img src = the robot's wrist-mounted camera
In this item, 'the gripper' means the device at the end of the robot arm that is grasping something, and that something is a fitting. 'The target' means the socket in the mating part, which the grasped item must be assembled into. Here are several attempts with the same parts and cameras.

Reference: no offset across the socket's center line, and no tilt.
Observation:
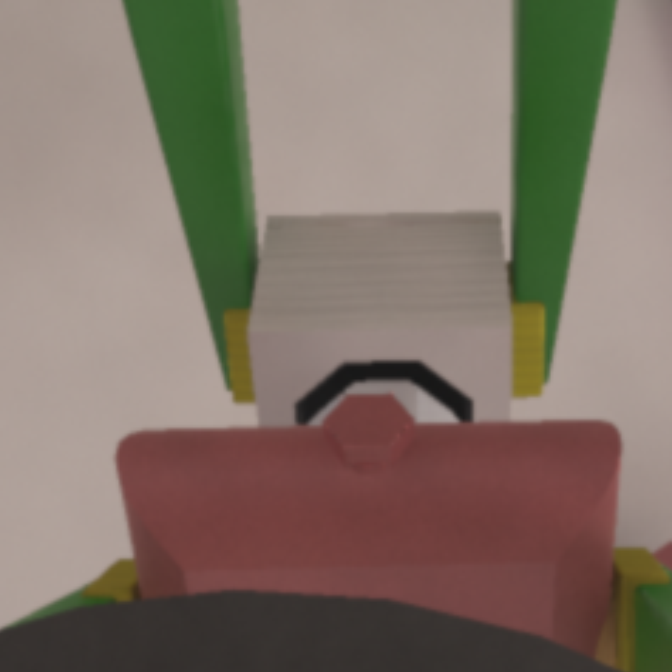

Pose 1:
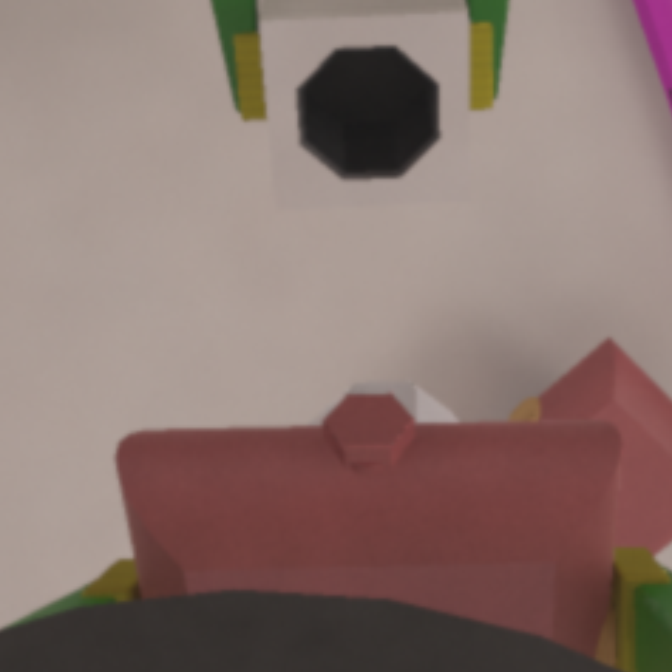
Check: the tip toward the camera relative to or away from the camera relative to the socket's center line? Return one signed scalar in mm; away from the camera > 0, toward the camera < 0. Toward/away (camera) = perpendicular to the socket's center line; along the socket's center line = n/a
+22.5

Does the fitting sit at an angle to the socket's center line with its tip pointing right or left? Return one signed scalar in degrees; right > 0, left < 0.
+3.9
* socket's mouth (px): (368, 114)
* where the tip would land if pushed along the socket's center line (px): (369, 229)

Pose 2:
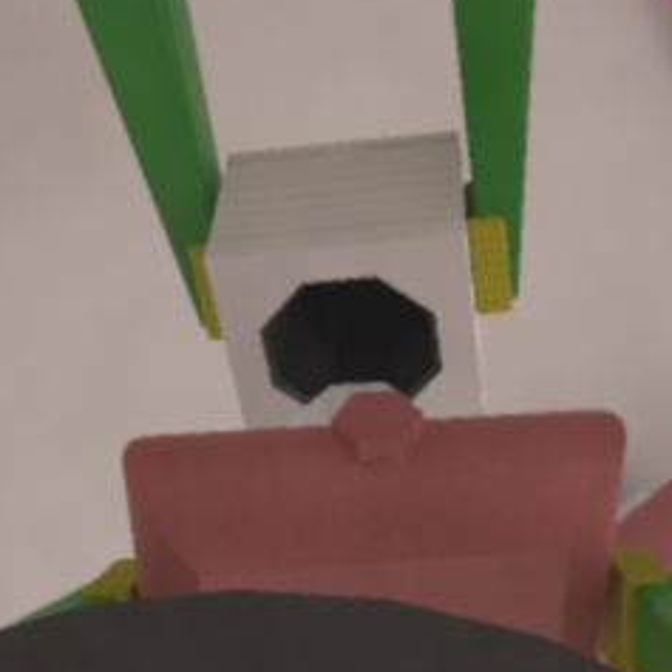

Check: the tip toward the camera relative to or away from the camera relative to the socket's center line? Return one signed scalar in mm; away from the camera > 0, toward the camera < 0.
+8.6

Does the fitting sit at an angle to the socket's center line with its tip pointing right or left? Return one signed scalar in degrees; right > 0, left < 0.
-5.9
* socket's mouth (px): (352, 350)
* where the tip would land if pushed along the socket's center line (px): (360, 397)

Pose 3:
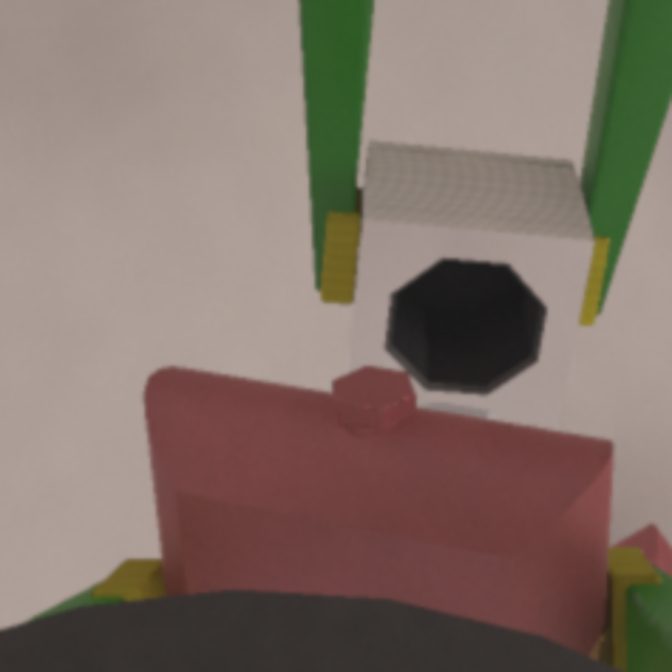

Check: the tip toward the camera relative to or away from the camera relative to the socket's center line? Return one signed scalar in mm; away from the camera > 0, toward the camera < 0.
+4.1

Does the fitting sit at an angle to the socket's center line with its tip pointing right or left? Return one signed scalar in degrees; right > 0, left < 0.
+19.6
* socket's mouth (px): (465, 328)
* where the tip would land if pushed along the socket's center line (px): (457, 350)

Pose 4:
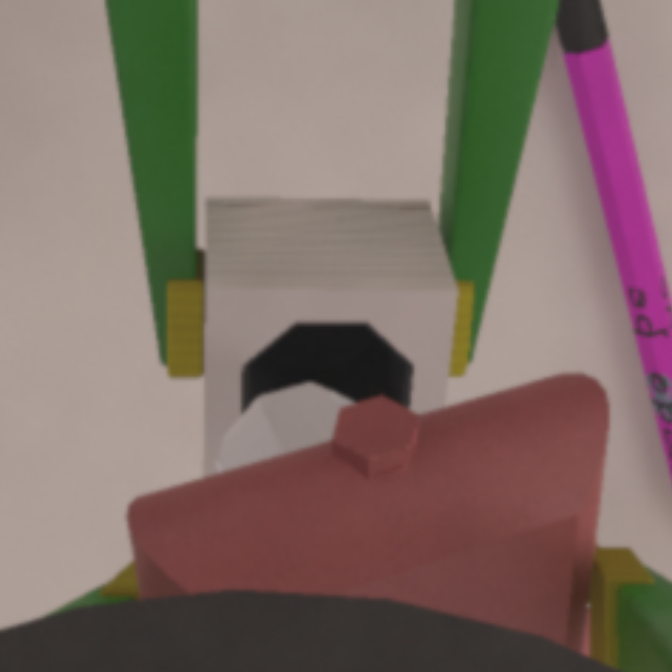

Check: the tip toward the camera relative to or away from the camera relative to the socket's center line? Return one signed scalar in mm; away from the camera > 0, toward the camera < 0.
-0.8

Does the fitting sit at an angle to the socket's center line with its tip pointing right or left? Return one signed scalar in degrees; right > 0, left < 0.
-15.3
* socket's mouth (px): (327, 395)
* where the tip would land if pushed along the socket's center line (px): (284, 395)

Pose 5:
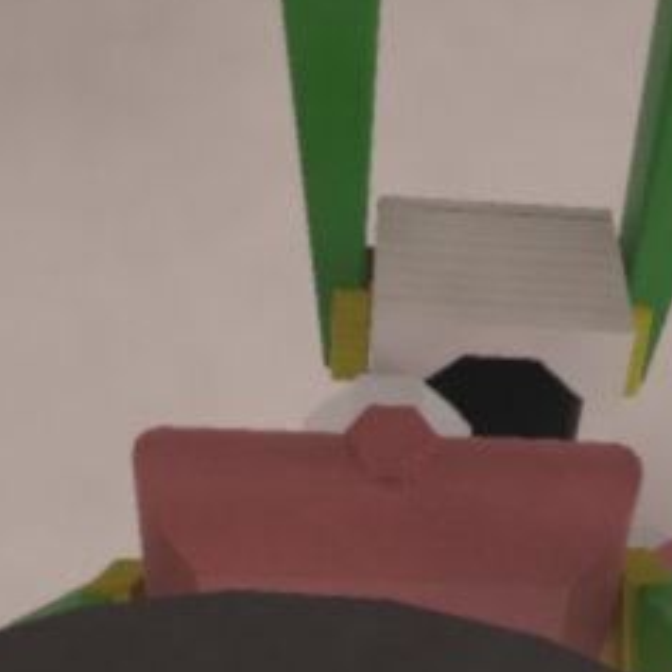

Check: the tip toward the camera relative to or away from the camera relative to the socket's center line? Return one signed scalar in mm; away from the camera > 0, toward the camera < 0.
-1.4

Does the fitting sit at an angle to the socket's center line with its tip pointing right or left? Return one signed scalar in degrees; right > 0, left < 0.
0.0
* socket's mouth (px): (491, 422)
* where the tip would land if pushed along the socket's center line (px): (386, 417)

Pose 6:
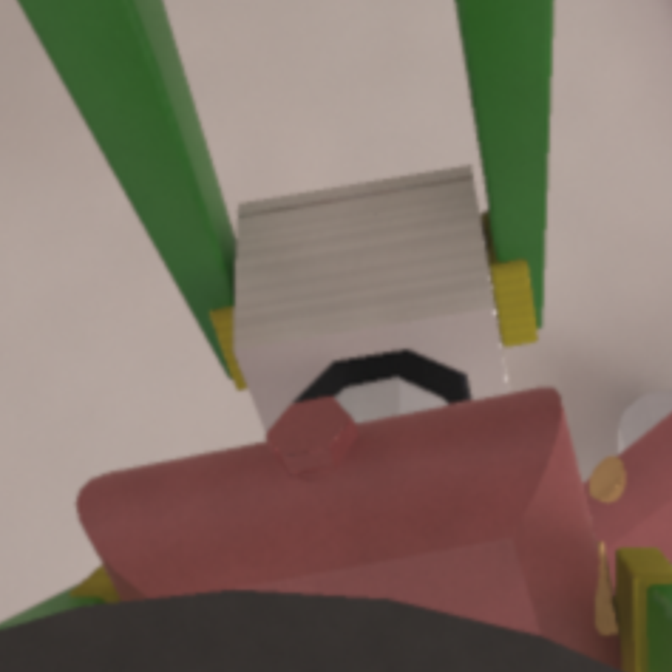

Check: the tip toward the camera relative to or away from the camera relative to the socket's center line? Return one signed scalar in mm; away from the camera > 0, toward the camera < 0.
0.0

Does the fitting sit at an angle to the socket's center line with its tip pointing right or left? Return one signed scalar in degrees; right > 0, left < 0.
+3.8
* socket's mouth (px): (386, 410)
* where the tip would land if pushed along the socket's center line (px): (386, 410)

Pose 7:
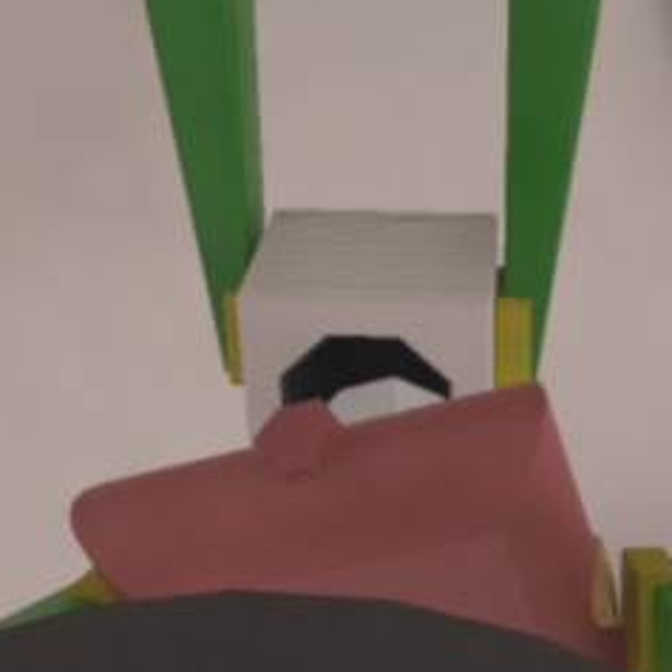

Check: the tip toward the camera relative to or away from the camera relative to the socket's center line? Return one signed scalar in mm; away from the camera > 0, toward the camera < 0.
-1.0

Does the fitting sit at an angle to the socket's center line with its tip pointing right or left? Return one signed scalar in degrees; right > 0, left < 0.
-6.6
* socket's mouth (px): (366, 408)
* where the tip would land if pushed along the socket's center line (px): (392, 408)
